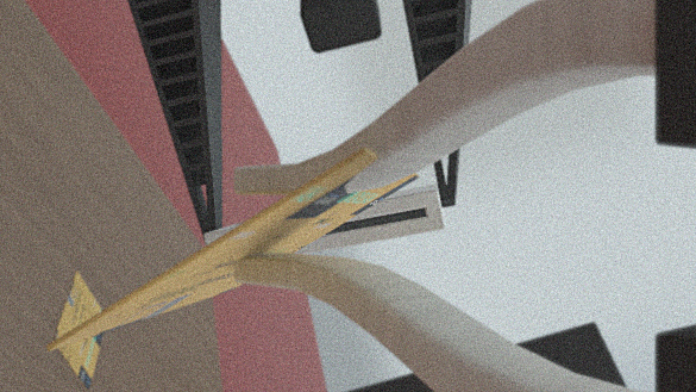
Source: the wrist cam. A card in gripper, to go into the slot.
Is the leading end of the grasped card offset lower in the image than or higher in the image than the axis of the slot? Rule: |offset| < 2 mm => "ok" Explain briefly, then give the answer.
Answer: Tip at (322,233), slot at (319,231)
Gap along the axis ≈ 13.2 mm
Pushed straight in, it lands at (330,229)
Its miss has a component of 2.7 px up in the image
Scale that way ≈ 3.8 px/mm
Offset = 2.7 / 3.8 = 0.7 mm
=> ok
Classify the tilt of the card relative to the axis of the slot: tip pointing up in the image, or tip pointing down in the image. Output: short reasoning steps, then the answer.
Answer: Tip at (322,233)
50 mm back along its center line: (267,243)
If it were straight, that would be at (280,258)
The difference has a component of 15.0 px up in the image
At about 5.49 px/mm, that's 15.0 / 5.49 = 2.7 mm
Its tail end leans asin(2.7 / 50) = 3° that way, so its tip points down in the image
=> Down
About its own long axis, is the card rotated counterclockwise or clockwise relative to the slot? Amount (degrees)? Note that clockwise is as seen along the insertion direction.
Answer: 20° counterclockwise
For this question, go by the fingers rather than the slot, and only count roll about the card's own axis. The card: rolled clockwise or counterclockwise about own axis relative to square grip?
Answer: Counterclockwise
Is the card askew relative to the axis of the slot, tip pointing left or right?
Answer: Right
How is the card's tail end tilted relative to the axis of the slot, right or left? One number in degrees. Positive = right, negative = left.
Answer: -3
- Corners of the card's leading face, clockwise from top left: (236,283), (412,177), (414,180), (238,286)
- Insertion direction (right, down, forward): [0.23, -0.06, 0.97]
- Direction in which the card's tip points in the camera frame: [0.28, 0.00, 0.96]
